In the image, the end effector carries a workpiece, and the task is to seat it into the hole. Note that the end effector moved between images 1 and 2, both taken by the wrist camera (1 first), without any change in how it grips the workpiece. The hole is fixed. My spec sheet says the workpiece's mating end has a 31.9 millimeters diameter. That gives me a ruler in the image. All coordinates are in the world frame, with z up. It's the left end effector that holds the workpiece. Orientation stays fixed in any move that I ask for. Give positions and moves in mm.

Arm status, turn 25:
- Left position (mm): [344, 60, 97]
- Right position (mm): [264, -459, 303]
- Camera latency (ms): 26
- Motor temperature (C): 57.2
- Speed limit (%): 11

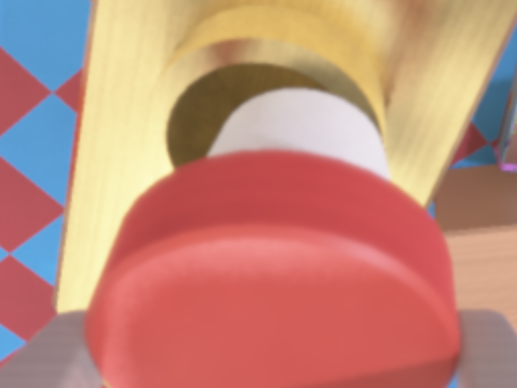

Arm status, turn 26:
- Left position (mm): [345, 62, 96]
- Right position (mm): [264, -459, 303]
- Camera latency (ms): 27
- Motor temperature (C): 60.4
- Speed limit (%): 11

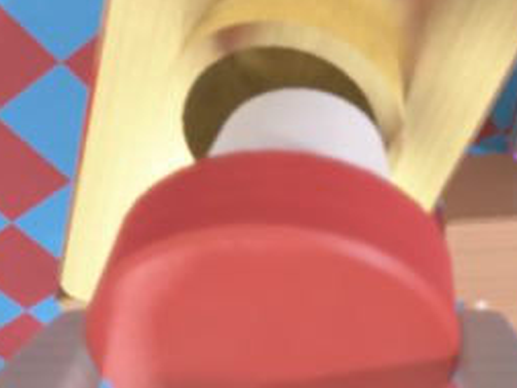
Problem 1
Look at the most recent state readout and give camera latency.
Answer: 27 ms

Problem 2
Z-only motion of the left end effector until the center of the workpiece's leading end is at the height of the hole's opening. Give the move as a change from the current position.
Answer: [0, 0, -3]

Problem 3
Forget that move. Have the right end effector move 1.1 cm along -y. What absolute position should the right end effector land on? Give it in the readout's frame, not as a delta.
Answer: [264, -470, 303]

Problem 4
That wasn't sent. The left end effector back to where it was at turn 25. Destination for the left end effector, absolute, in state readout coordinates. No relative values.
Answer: [344, 60, 97]
